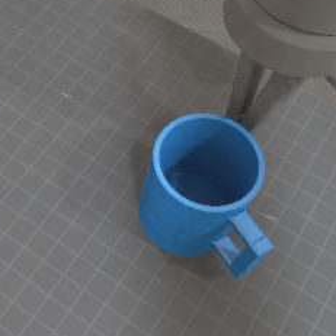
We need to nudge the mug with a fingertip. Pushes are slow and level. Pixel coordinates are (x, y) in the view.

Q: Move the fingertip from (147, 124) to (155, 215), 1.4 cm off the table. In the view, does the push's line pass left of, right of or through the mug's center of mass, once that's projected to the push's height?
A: Left of it

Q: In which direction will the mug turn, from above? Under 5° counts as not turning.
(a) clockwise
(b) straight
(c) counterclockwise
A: c
